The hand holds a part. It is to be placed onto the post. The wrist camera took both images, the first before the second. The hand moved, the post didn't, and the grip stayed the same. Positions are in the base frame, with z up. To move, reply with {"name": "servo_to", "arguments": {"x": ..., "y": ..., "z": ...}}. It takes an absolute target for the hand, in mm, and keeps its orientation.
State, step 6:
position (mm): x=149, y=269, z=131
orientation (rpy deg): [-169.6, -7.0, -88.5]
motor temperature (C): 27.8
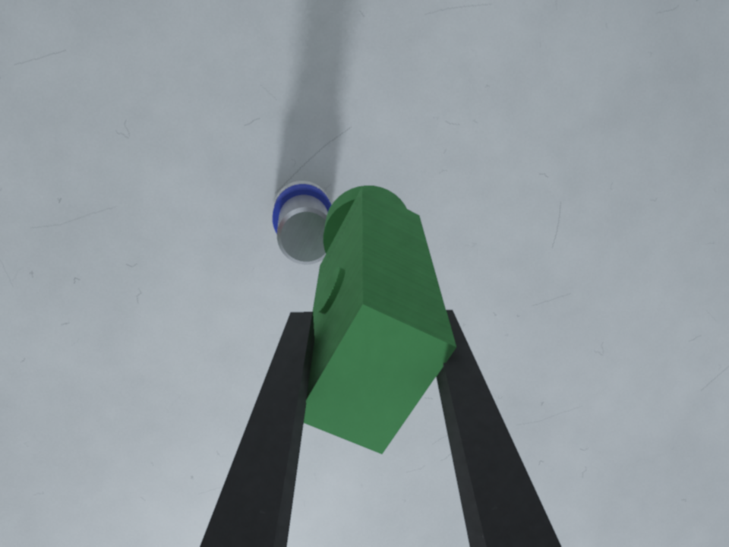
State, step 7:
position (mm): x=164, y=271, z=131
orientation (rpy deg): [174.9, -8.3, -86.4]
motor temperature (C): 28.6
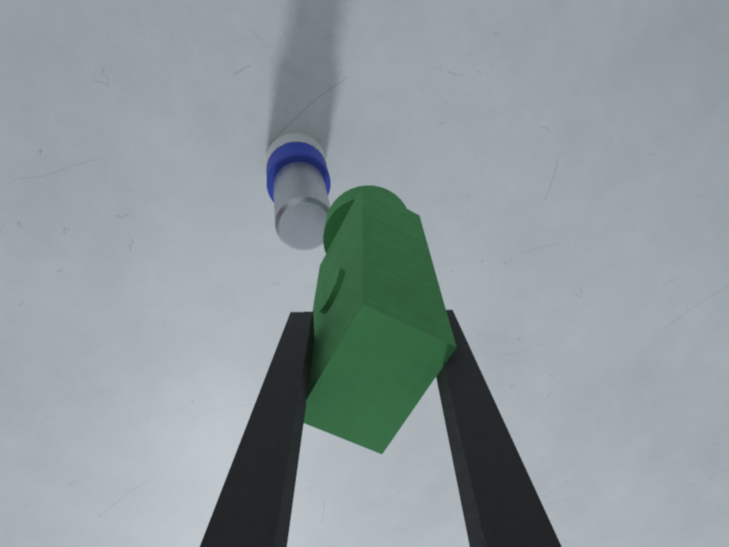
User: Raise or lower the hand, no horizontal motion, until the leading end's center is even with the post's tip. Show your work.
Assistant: Now at x=164, y=271, z=131
Move by x=0, y=0, z=-13
x: 164 + 0 = 164
y: 271 + 0 = 271
z: 131 - 13 = 118
=> {"name": "servo_to", "arguments": {"x": 164, "y": 271, "z": 118}}
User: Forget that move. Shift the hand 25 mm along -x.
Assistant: {"name": "servo_to", "arguments": {"x": 139, "y": 271, "z": 131}}
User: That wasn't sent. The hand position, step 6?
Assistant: x=149, y=269, z=131
